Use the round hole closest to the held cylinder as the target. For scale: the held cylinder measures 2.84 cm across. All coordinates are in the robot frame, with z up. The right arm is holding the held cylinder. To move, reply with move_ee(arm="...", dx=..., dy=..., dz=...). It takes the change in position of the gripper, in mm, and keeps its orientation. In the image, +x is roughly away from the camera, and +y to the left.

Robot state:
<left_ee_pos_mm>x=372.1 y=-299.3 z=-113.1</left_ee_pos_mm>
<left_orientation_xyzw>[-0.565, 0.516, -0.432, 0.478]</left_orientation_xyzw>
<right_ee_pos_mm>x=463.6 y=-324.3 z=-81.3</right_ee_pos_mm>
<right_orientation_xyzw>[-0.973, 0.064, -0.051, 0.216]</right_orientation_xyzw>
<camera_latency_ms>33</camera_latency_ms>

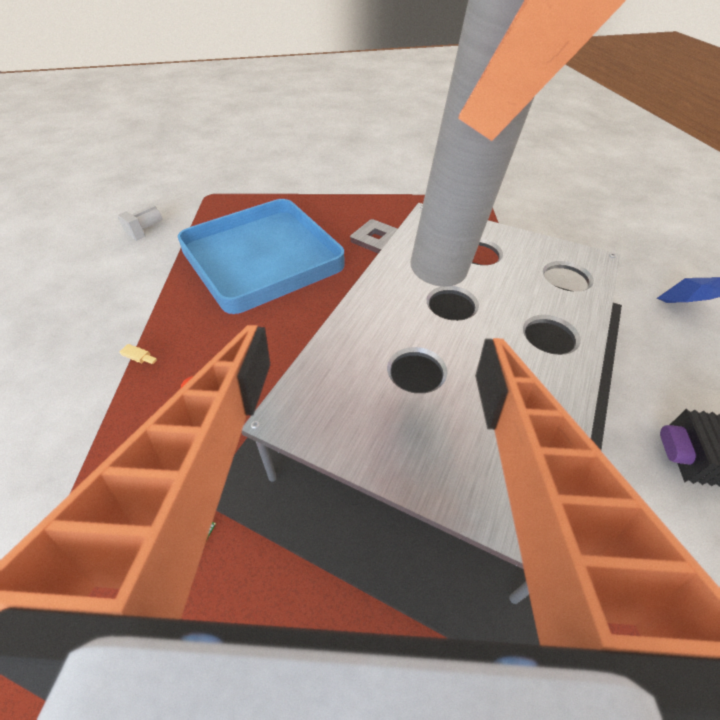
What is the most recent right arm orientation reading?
[-0.973, 0.064, -0.051, 0.216]
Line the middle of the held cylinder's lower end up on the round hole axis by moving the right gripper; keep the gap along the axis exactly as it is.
move_ee(arm="right", dx=-12.5, dy=2.7, dz=0.0)
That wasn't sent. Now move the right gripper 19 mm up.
move_ee(arm="right", dx=0.0, dy=0.0, dz=19.0)
